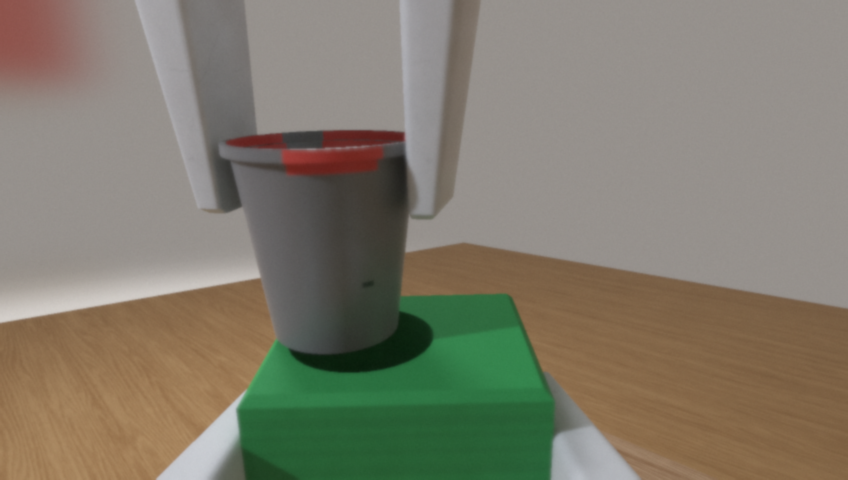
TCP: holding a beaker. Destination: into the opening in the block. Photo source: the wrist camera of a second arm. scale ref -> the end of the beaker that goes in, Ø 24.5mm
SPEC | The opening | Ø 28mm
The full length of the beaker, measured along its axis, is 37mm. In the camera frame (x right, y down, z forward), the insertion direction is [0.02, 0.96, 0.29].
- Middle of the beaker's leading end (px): (337, 325)
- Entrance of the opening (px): (362, 336)
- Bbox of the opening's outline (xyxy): [288, 308, 433, 372]
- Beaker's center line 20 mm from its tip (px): (330, 230)
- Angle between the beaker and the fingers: 0°
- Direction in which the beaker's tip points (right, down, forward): [0.02, 0.96, 0.29]

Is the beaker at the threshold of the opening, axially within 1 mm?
Yes
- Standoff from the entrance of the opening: 0.2 mm
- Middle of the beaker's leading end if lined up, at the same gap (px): (361, 335)
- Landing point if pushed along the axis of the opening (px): (337, 326)

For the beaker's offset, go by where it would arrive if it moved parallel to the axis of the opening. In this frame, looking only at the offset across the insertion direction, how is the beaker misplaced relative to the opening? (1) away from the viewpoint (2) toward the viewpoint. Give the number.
1

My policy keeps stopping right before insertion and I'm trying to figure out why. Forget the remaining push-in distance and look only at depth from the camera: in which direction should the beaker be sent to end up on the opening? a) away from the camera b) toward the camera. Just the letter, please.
b

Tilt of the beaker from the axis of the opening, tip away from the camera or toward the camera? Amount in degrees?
0°
